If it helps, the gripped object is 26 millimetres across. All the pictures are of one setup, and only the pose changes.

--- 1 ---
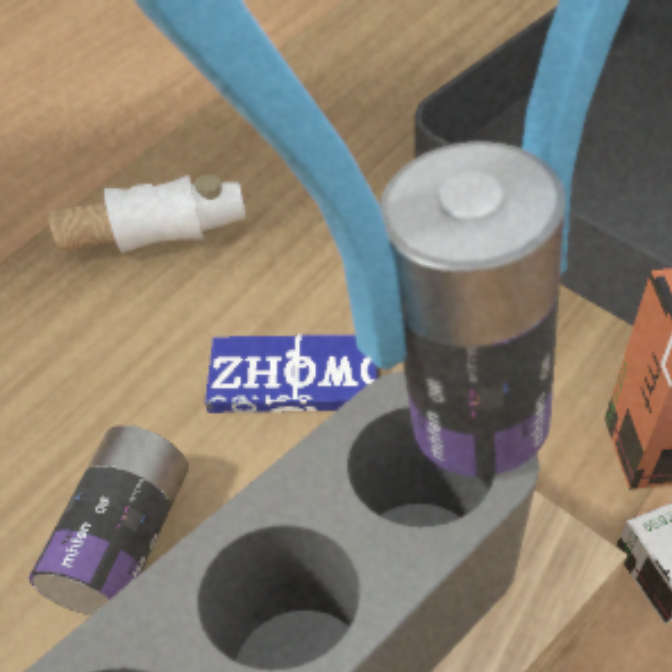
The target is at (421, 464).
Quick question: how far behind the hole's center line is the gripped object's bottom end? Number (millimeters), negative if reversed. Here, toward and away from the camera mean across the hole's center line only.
+10
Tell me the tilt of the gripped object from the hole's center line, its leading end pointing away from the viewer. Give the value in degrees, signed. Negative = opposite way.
+2

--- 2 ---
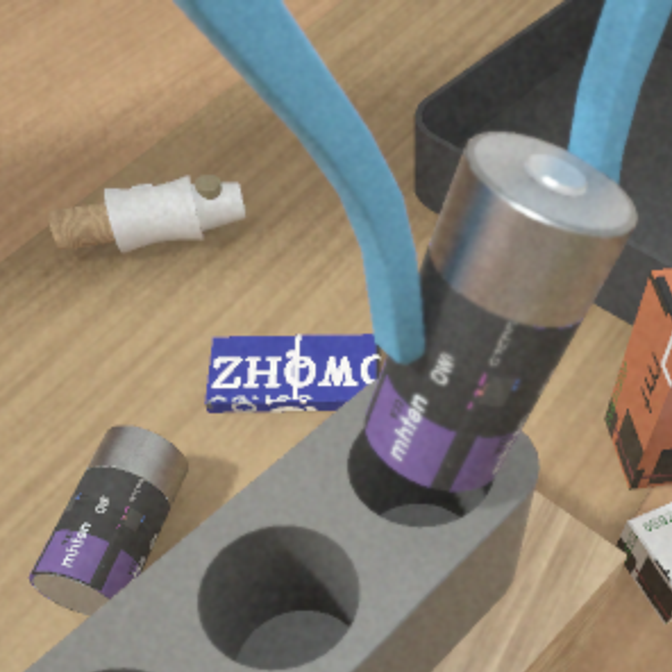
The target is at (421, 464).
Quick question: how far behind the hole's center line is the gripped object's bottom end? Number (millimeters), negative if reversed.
+1
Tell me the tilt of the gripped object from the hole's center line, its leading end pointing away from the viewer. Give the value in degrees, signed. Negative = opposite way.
-12

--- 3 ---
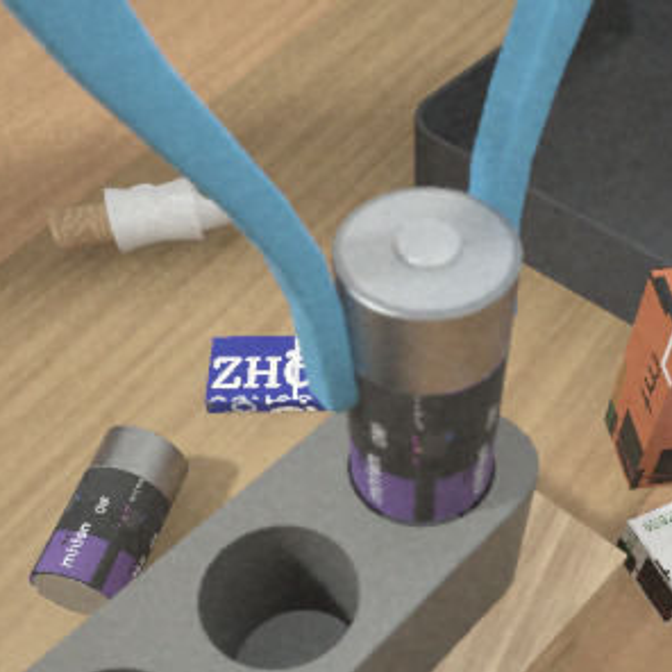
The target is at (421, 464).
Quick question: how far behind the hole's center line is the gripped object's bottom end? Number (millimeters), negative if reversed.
0
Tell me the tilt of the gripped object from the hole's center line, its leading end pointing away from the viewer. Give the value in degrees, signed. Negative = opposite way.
0

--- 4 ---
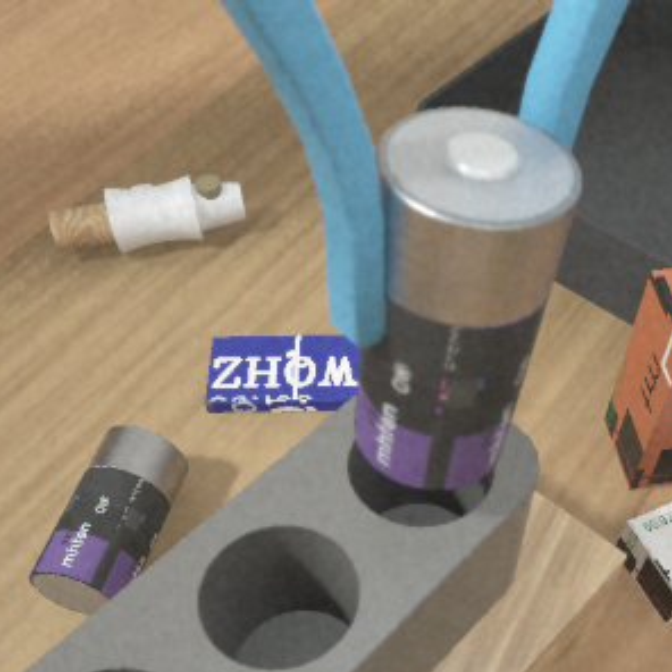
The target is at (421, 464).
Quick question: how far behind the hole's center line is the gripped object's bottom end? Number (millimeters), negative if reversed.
-2
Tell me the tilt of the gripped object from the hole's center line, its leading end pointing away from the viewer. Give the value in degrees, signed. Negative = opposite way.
-4

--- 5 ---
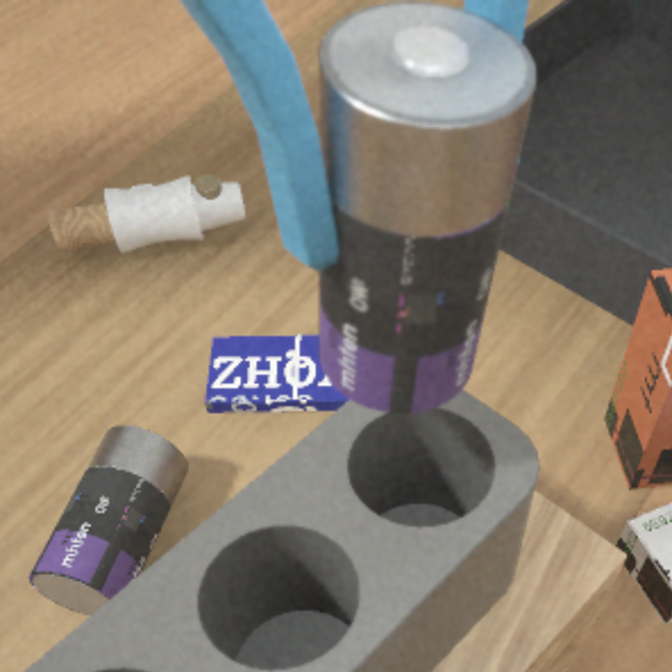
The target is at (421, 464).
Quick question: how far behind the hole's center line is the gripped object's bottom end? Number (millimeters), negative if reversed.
+7
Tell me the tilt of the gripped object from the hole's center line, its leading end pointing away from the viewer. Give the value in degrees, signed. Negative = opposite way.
-1
